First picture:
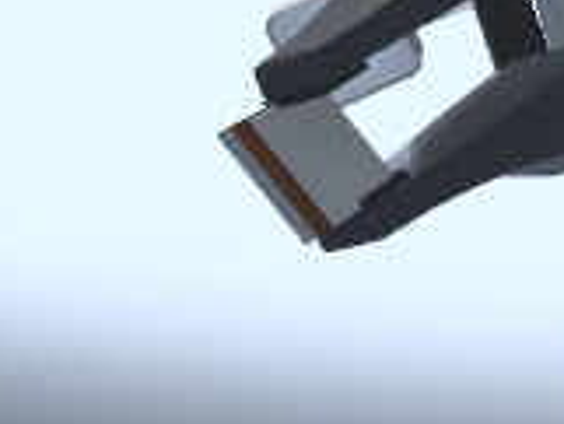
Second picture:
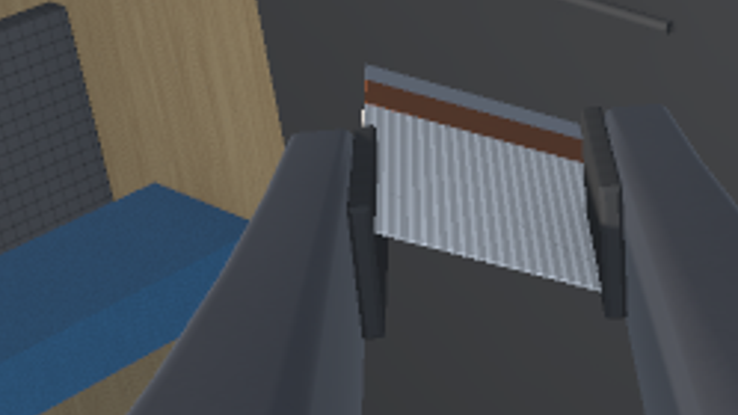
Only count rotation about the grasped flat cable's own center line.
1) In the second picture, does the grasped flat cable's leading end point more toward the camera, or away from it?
Away

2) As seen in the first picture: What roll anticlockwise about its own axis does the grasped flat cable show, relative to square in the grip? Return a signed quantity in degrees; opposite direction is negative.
23

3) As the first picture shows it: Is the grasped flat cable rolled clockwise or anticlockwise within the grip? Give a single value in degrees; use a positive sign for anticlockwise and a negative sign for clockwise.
23

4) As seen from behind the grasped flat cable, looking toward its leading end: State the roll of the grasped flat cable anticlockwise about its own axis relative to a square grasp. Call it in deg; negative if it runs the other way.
-23

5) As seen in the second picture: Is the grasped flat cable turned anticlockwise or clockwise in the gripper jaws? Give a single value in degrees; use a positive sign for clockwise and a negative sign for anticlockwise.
23

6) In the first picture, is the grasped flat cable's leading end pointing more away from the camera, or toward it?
Toward
